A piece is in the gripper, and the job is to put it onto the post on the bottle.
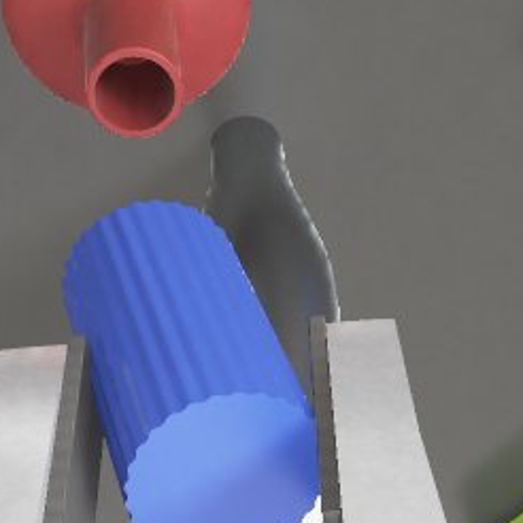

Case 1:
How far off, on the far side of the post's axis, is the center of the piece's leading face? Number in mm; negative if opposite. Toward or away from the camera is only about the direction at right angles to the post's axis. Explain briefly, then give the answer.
Leading end at [150, 279], post at [135, 94]
Gap along the axis ≈ 40.4 mm
Pushed straight on, it lands at [133, 89]
Its miss has a component of 5.3 px nearer to the camera
Scale that way ≈ 8.34 px/mm
Offset = 5.3 / 8.34 = 0.6 mm
So: -0.6
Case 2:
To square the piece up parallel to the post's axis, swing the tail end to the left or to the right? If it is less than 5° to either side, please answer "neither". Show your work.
Leading end at [150, 279]
30 mm back along its center line: [226, 474]
If it were straight, that would be at [169, 485]
The difference has a component of 58.8 px to the right
At about 13.15 px/mm, that's 58.8 / 13.15 = 4.5 mm
Its tail end leans asin(4.5 / 30) = 9° that way, so its leading end points to the left
So: Left
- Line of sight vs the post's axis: 25°
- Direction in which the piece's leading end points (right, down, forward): [-0.31, -0.58, 0.75]
